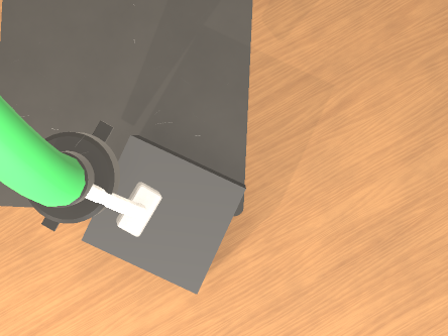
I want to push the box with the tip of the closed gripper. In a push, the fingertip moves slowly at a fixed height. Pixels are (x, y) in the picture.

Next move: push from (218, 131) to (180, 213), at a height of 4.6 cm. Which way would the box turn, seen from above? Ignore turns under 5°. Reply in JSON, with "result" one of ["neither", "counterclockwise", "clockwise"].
{"result": "clockwise"}
